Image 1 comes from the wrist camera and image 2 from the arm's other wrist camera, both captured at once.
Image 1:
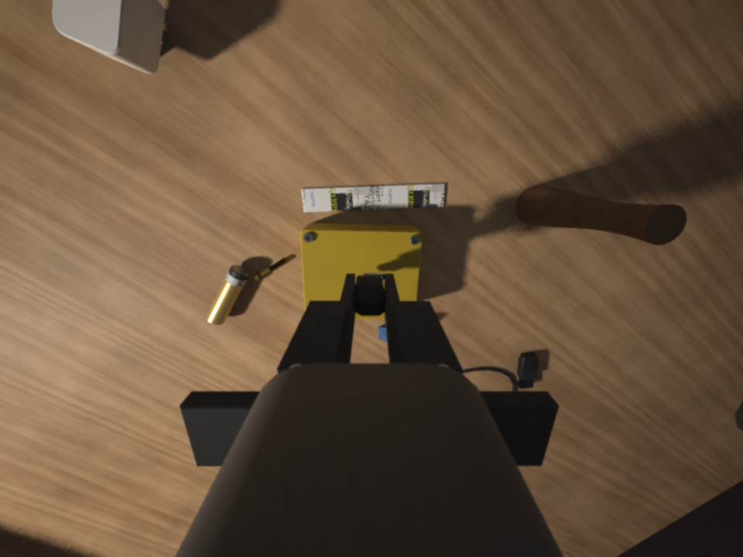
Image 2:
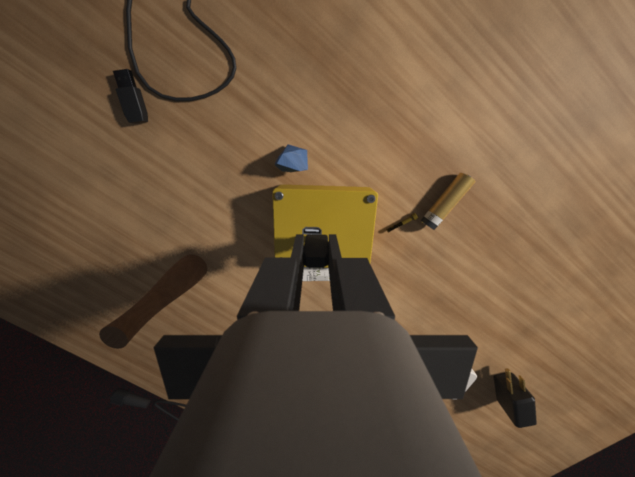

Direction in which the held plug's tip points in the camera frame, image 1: [-0.02, -0.35, 0.94]
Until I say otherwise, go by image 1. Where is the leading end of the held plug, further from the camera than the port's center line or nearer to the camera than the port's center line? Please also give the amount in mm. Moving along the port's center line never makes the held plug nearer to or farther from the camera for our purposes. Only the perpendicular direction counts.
Nearer, 3.1 mm
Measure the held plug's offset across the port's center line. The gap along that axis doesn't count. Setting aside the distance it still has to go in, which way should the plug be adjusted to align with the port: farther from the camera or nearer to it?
Farther
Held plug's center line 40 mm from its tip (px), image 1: (370, 303)
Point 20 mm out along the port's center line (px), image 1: (376, 288)
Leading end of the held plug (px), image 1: (368, 277)
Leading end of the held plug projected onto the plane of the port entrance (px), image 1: (368, 274)
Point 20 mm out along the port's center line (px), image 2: (310, 239)
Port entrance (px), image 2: (312, 230)
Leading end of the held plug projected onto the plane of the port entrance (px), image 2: (317, 233)
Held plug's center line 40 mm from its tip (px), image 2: (315, 257)
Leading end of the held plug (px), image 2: (317, 236)
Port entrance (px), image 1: (374, 277)
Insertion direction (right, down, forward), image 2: [0.02, -0.33, 0.94]
